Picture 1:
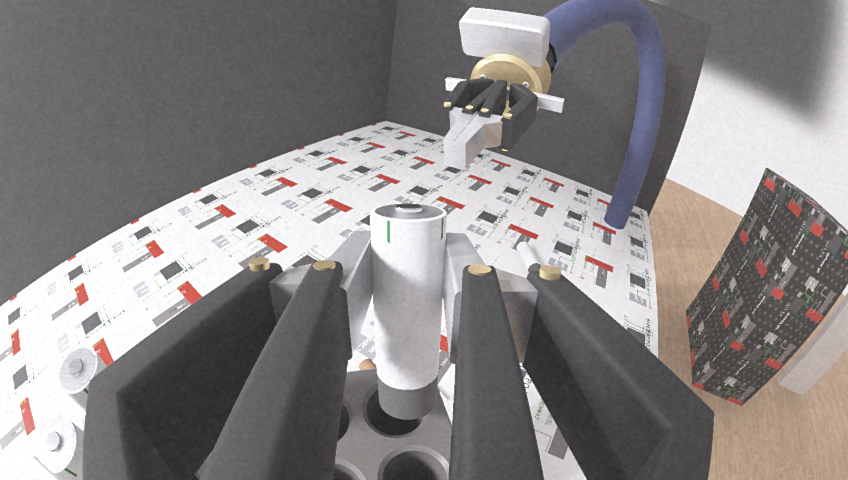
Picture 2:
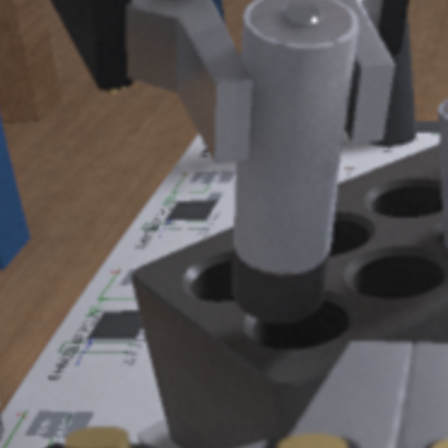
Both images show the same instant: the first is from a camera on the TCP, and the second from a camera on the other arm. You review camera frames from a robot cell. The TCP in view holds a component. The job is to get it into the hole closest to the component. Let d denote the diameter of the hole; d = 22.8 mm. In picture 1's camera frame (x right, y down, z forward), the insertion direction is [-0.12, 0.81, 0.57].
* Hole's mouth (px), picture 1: (395, 407)
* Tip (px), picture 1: (407, 399)
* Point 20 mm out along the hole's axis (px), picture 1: (398, 382)
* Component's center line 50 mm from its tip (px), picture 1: (408, 277)
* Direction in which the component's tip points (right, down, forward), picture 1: [-0.03, 0.95, 0.31]
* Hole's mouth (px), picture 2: (299, 318)
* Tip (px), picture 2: (278, 291)
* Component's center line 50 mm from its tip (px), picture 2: (292, 107)
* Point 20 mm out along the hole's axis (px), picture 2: (289, 241)
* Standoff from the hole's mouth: 8 mm
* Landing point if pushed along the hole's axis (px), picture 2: (283, 322)
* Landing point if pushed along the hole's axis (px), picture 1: (406, 409)
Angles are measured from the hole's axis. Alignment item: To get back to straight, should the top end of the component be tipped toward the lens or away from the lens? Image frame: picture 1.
The top end should be tipped 17° toward the lens.
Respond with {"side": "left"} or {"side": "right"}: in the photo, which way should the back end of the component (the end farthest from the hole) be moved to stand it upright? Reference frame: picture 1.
{"side": "right"}
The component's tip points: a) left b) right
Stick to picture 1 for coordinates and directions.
b
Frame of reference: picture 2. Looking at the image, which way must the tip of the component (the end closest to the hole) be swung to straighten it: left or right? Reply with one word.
right
